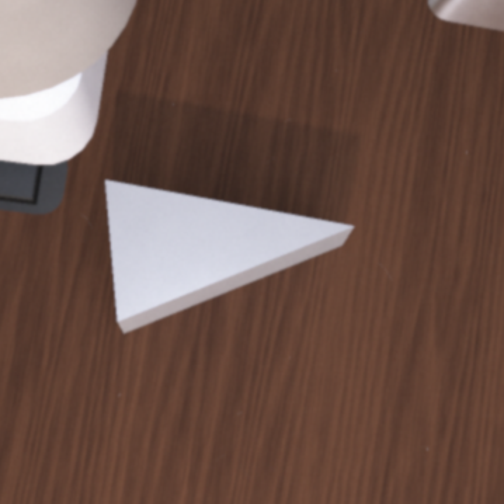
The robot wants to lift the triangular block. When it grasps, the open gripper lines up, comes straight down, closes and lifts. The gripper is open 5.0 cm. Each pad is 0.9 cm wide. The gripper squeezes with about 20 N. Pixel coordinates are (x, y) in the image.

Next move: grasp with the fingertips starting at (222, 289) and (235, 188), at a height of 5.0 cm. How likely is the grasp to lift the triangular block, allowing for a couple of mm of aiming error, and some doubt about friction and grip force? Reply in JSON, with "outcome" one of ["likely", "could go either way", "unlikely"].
{"outcome": "unlikely"}
